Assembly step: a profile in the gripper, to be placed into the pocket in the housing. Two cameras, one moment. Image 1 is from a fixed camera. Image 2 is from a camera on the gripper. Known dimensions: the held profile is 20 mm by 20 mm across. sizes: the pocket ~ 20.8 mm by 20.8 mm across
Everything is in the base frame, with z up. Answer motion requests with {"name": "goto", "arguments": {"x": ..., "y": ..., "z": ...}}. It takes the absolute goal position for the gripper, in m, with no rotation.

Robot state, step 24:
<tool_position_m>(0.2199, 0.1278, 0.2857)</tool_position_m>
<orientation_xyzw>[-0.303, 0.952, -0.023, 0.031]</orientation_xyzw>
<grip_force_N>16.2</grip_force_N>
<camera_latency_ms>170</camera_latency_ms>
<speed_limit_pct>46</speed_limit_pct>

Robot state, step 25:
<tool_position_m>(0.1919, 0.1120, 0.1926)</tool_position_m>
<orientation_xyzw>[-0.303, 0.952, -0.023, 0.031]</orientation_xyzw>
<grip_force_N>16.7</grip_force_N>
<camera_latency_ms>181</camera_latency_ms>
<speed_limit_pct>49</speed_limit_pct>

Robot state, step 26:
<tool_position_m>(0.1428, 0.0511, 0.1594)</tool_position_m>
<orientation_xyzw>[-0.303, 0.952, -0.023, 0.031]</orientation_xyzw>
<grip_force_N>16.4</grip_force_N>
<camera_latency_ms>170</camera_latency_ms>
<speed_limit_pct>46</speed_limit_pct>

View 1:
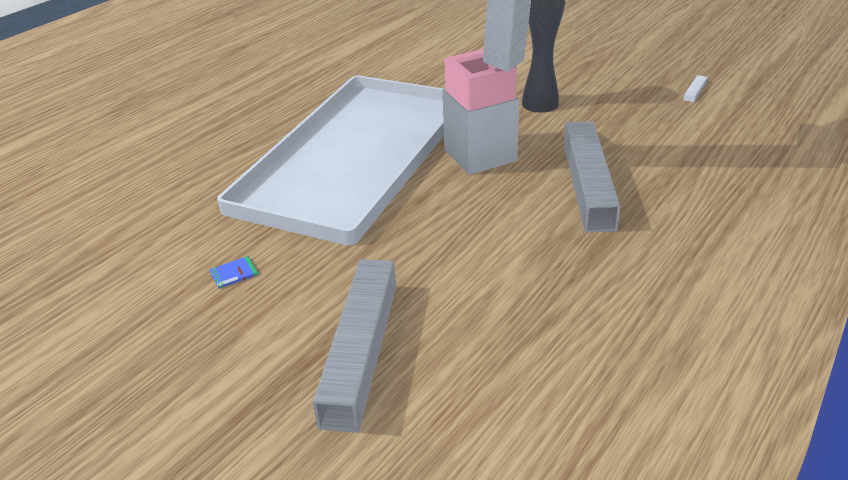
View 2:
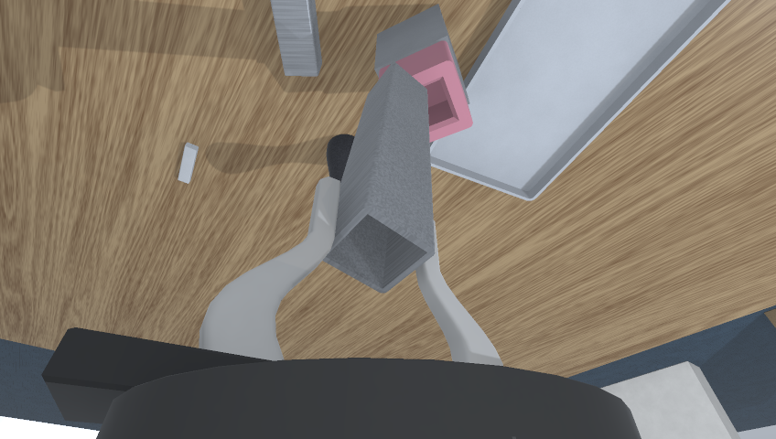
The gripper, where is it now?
(0.1428, 0.0511, 0.1594)
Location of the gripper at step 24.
(0.2199, 0.1278, 0.2857)
